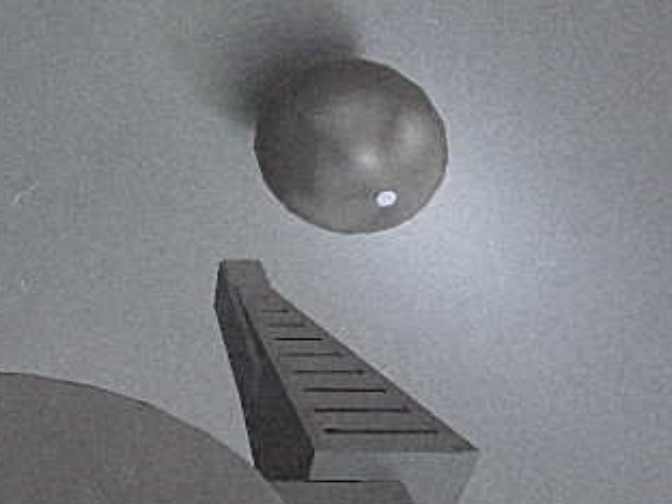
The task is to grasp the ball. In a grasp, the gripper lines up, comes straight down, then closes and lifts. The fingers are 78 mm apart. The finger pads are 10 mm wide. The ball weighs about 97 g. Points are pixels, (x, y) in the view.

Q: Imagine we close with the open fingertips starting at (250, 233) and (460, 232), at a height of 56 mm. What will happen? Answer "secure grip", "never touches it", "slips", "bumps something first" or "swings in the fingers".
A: slips
